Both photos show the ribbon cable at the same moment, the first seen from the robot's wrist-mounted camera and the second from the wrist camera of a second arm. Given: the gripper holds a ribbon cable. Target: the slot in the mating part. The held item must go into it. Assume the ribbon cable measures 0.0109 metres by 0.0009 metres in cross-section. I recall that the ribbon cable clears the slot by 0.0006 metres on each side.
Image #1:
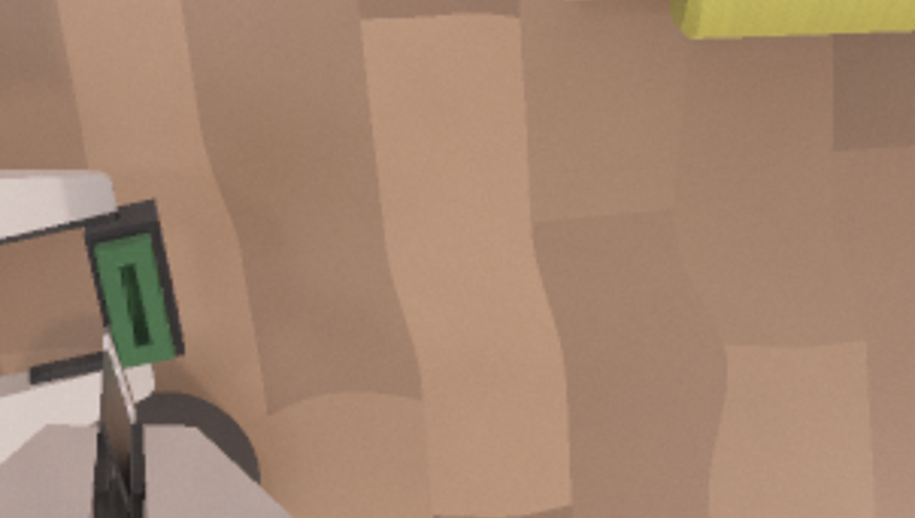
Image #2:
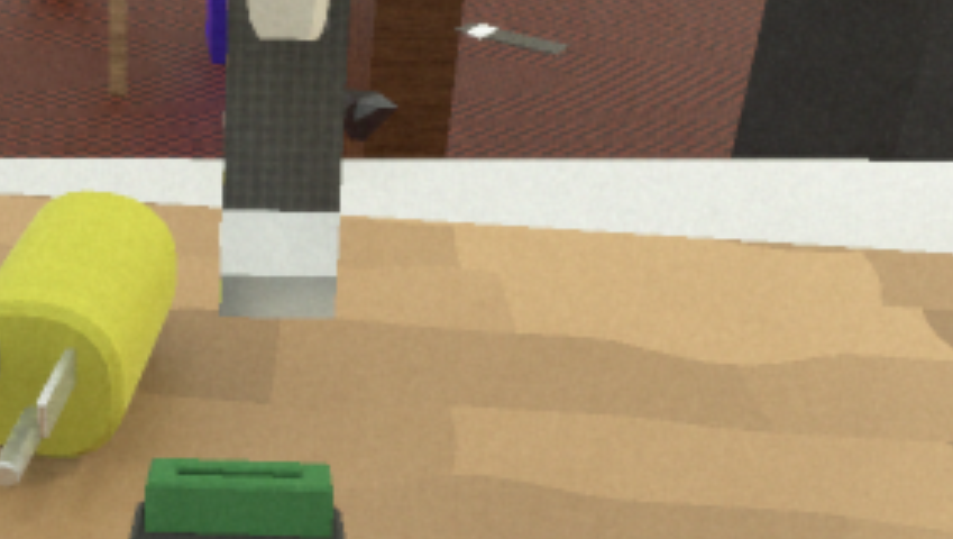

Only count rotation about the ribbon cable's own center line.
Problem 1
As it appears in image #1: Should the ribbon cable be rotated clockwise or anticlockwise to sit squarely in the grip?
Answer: clockwise

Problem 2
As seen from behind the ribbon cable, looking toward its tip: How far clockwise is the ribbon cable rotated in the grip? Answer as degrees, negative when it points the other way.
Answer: -18

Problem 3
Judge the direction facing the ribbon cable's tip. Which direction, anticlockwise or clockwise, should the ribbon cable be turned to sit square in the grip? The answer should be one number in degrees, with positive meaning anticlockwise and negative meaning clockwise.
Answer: +18

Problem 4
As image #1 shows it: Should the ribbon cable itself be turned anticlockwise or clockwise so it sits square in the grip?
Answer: clockwise
